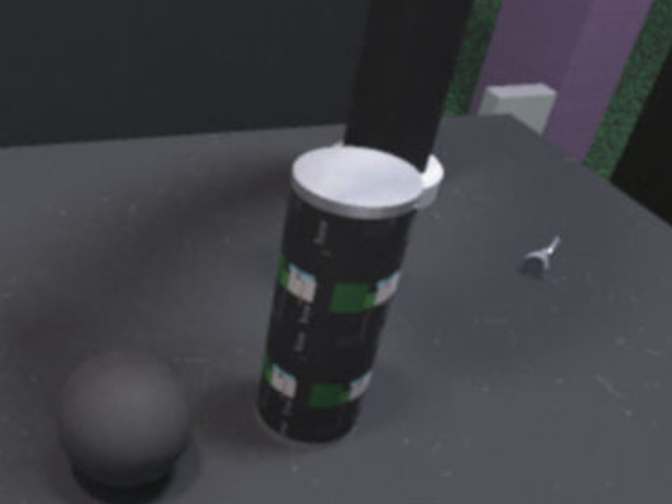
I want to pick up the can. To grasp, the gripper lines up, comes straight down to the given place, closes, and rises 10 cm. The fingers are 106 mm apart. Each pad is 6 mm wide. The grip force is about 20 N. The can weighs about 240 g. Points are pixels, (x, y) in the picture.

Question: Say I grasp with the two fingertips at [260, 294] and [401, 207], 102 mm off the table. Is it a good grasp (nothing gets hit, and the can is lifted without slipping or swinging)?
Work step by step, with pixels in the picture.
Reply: Way in: clear.
The fingers overlap it by 32 mm from their tips.
Width at the pads: 53 mm
Once gripped, the pads press on it head-on.
Weight: about 240 g
Center of mass: [328, 310], 2 mm horizontally from the middle of where it's gripped
The pads can hold that.
Answer: Yes.
